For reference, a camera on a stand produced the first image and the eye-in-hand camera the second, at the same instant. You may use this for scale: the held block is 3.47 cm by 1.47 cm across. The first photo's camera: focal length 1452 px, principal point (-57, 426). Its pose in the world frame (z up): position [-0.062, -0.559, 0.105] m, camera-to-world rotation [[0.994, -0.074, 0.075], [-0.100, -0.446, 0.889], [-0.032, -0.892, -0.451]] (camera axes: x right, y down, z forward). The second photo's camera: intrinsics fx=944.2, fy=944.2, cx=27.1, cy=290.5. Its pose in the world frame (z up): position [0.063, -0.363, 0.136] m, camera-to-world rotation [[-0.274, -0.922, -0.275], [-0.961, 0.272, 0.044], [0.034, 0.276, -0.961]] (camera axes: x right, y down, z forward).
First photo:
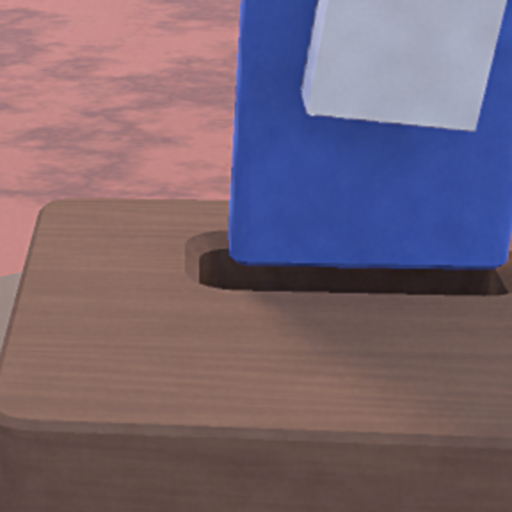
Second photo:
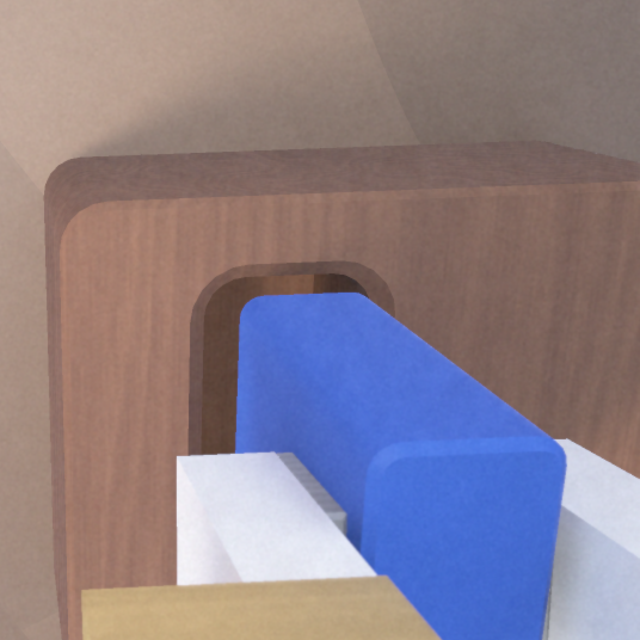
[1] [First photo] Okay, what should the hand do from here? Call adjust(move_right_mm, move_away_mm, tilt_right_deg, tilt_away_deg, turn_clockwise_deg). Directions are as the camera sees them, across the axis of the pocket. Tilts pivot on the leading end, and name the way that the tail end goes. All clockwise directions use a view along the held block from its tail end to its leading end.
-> adjust(-1.5, 0.4, 0, 0, 0)
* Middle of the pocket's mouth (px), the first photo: (349, 261)
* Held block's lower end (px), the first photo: (362, 250)
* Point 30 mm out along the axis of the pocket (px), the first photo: (371, 32)
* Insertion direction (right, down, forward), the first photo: [0.03, 0.89, 0.45]
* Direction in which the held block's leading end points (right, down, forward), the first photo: [0.04, 0.89, 0.45]
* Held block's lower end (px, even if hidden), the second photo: (297, 436)
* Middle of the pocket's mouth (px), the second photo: (287, 441)
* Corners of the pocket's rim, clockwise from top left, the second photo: (208, 283), (380, 276), (357, 583), (201, 590)
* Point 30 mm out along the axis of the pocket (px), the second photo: (389, 589)
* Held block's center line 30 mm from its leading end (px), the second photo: (406, 587)
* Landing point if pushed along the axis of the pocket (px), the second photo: (292, 429)
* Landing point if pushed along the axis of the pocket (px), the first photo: (360, 263)

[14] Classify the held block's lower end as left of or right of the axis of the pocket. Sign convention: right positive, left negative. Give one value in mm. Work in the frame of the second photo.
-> 0.6
